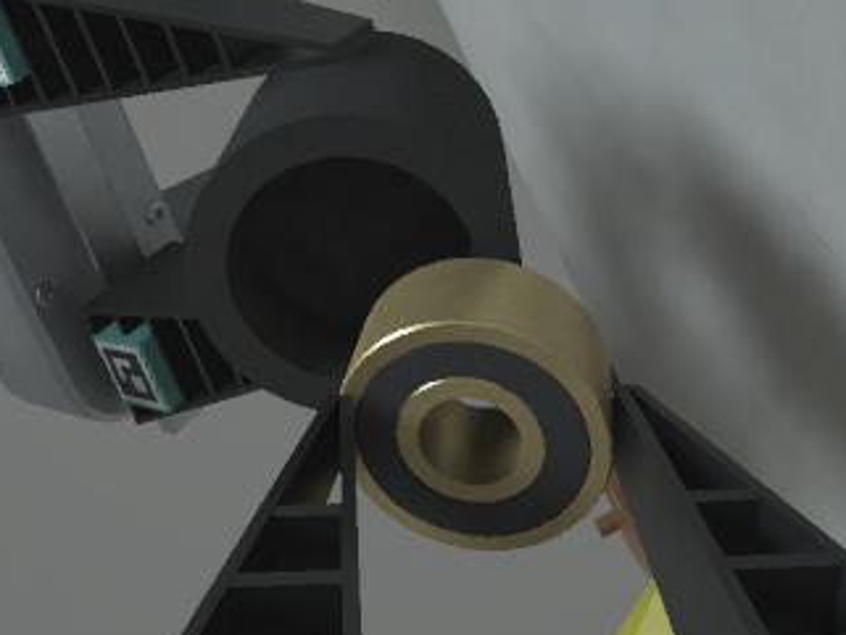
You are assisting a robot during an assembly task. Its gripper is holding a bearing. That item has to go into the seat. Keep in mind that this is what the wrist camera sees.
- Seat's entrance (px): x=349, y=273
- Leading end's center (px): x=482, y=367
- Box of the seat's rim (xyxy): [225, 157, 476, 379]
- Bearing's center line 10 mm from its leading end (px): x=474, y=416
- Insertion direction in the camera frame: [0.10, -0.34, 0.94]
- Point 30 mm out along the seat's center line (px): x=324, y=416
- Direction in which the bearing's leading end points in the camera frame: [0.23, -0.35, 0.91]
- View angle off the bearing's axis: 34.9°
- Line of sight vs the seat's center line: 29.3°
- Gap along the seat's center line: 3.7 mm
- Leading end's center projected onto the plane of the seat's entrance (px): x=480, y=351
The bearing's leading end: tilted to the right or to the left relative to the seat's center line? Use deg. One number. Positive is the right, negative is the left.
7.3
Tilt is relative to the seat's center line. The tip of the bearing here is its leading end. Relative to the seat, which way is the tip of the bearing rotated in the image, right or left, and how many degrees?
Right, 7.3 degrees
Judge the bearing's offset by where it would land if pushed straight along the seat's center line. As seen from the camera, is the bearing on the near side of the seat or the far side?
far
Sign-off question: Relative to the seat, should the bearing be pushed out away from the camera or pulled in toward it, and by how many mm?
In toward the camera, 10.4 mm
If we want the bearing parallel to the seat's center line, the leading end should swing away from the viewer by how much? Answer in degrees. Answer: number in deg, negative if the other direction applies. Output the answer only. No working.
1.2
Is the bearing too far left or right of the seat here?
right
